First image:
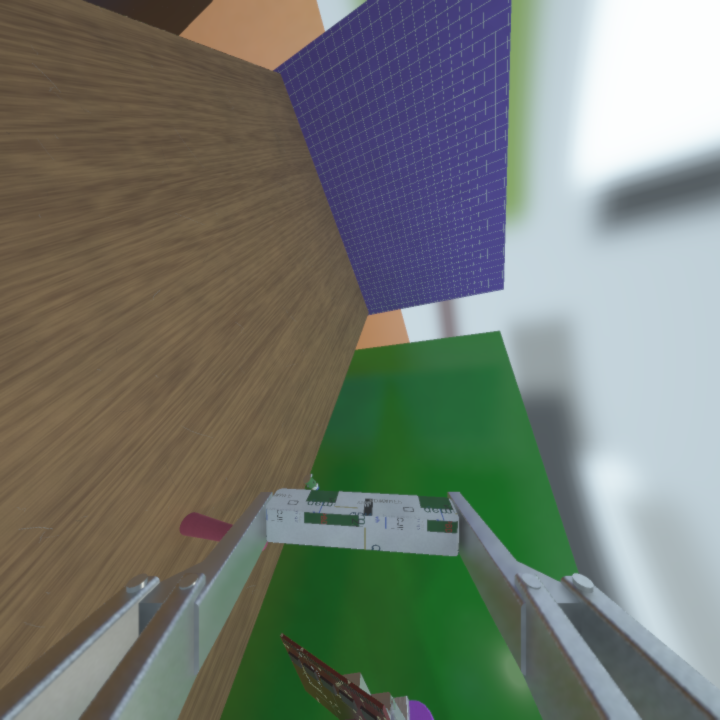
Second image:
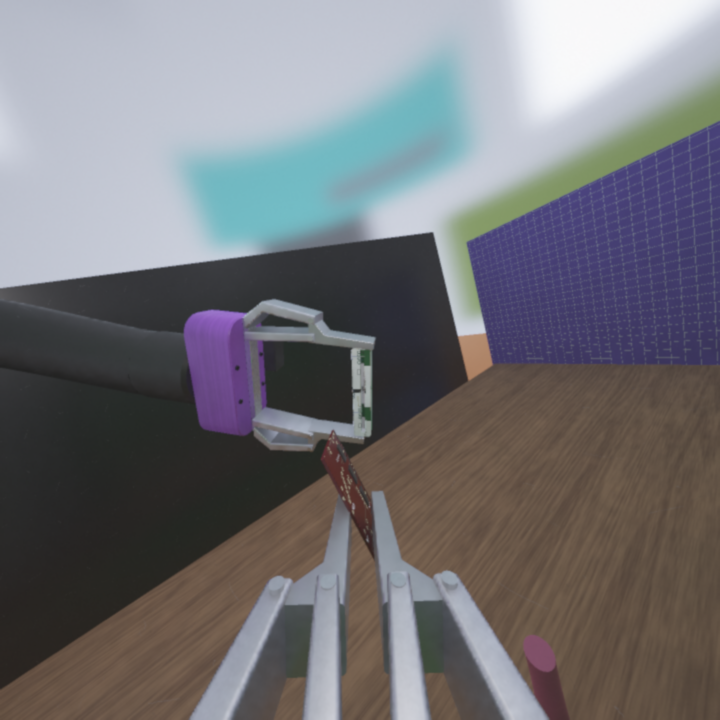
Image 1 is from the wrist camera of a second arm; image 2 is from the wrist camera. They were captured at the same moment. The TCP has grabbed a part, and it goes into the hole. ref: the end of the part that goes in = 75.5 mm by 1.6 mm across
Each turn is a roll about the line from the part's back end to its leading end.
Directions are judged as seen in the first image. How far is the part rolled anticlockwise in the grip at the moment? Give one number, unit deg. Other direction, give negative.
-26
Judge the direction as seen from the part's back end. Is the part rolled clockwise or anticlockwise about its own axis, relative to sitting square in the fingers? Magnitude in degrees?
26 degrees anticlockwise
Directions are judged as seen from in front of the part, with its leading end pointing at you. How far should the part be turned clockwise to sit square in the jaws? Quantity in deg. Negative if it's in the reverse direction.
-26
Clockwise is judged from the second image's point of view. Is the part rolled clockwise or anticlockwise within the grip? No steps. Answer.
anticlockwise
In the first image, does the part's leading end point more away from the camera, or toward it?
toward
